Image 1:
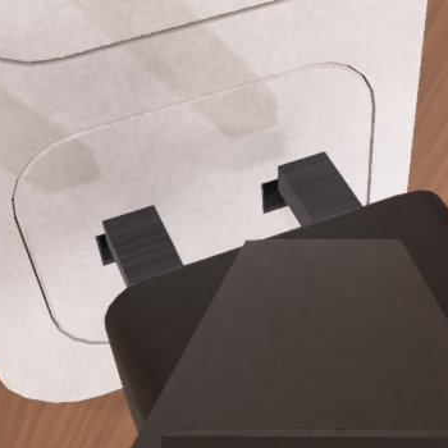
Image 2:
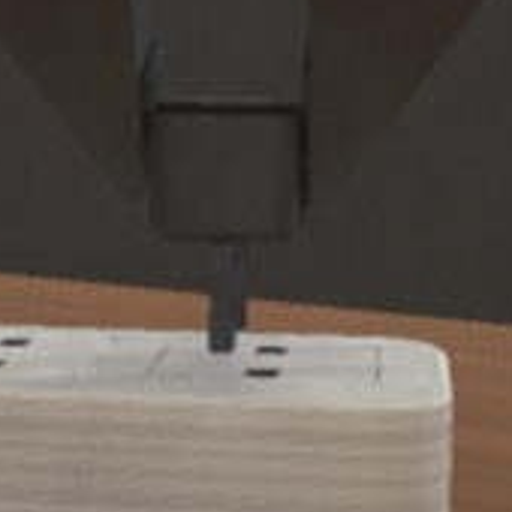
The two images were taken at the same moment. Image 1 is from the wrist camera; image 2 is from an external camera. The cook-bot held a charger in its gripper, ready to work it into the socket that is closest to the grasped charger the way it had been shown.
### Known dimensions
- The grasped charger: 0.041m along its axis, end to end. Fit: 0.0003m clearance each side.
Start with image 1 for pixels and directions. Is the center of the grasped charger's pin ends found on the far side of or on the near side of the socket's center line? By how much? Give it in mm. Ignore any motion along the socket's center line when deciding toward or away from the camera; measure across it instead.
Near side, 6.2 mm
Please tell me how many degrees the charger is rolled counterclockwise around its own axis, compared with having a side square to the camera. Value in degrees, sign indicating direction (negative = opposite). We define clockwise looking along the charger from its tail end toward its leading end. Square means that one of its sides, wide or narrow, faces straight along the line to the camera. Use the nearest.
-17
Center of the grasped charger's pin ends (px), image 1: (216, 194)
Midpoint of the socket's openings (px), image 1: (210, 215)
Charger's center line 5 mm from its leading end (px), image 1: (231, 221)
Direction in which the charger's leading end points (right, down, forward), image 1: [-0.40, -0.72, 0.56]
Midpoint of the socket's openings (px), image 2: (266, 361)
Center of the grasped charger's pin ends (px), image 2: (228, 340)
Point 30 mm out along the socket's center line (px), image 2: (269, 183)
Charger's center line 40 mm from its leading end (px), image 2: (231, 103)
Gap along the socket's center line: 3.4 mm
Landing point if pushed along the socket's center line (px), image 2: (228, 359)
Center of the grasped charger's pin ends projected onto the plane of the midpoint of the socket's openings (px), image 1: (206, 177)
